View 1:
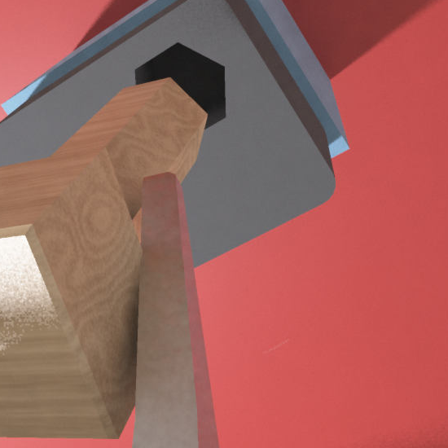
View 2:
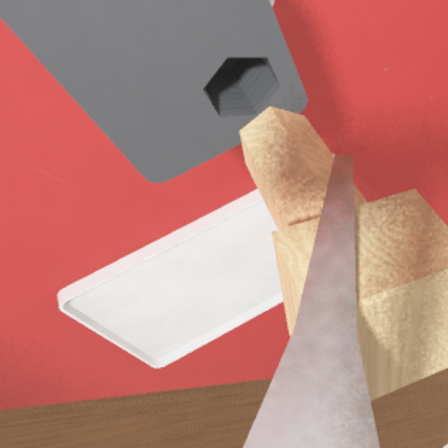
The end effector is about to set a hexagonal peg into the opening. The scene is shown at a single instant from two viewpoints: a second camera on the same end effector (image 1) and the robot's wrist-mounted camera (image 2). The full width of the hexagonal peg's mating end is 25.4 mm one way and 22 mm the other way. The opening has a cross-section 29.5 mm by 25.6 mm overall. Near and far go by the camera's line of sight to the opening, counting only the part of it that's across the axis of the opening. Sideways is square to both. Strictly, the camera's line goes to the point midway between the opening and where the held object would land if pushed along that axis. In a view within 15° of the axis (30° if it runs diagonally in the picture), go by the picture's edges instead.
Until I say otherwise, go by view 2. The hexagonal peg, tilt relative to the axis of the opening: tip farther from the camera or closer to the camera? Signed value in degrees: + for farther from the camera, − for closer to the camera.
+11
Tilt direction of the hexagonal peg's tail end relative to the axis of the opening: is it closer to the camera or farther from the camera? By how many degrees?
Closer, 11°
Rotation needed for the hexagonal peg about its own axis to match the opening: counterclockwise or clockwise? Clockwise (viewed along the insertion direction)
Counterclockwise
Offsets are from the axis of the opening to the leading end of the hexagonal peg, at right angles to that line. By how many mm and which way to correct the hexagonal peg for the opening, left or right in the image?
1 mm left
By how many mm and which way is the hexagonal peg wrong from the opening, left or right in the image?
1 mm right
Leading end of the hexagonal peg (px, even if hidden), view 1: [160, 123]
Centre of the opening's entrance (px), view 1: [180, 93]
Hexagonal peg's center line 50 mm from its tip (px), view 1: [81, 217]
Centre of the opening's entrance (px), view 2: [243, 87]
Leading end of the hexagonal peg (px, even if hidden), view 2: [274, 138]
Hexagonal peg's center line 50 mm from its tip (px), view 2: [328, 229]
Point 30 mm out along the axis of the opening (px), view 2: [271, 138]
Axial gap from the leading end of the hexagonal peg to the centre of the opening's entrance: 31 mm
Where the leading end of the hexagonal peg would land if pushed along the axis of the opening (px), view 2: [243, 85]
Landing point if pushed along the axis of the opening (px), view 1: [176, 93]
